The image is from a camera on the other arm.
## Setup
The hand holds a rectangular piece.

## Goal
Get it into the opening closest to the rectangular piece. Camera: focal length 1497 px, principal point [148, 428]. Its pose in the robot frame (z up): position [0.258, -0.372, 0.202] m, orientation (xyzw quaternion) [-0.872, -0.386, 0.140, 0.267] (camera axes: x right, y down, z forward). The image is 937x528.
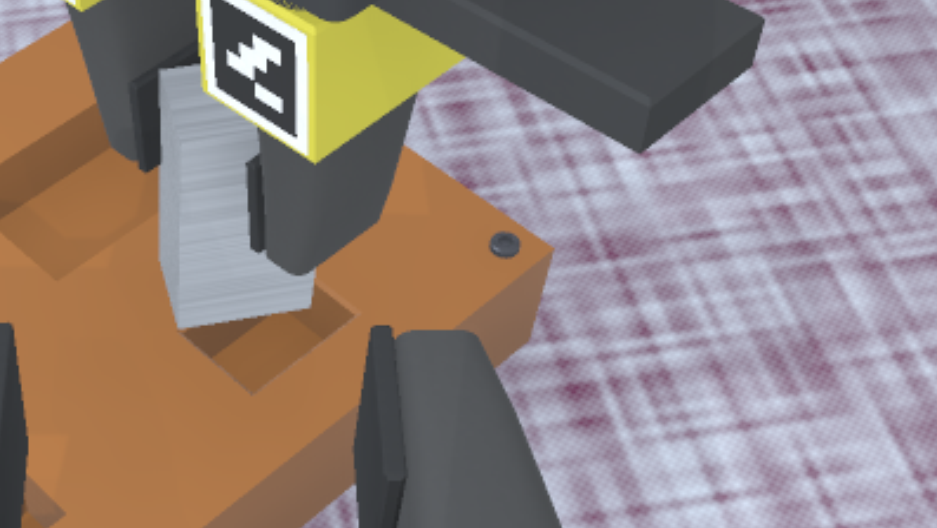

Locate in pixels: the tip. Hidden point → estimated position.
[234, 283]

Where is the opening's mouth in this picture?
[269, 321]

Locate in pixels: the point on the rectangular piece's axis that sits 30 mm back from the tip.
[243, 132]

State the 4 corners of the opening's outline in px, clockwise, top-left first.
[181, 330], [284, 256], [355, 312], [253, 391]

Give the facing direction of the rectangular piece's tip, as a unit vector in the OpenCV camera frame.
[0.01, 0.56, 0.83]

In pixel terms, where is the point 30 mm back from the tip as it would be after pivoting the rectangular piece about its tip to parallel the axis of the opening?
[235, 128]

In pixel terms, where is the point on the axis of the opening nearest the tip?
[271, 255]

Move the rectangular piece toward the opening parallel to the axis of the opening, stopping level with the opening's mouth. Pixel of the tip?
[233, 348]

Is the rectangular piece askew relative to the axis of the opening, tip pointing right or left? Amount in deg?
Left, 2 degrees

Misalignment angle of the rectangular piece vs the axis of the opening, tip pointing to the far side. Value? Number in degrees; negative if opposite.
1

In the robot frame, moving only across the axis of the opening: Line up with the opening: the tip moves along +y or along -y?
+y

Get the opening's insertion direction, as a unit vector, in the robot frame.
[0.00, 0.00, -1.00]

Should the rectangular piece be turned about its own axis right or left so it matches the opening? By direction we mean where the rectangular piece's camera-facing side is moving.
Right

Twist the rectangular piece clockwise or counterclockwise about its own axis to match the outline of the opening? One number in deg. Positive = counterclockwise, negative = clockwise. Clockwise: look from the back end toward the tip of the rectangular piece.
30

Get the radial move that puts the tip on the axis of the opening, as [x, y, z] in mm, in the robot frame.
[0.0, 7.5, 0.0]

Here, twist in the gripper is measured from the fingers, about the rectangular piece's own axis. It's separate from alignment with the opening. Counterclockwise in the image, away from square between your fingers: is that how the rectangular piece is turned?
No

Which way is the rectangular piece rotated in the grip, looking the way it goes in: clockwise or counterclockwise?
clockwise

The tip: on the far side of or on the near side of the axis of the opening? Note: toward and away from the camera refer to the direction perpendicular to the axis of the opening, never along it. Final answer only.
Near side

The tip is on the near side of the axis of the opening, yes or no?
Yes

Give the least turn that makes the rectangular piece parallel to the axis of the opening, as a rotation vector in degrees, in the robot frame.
[1, -2, 0]
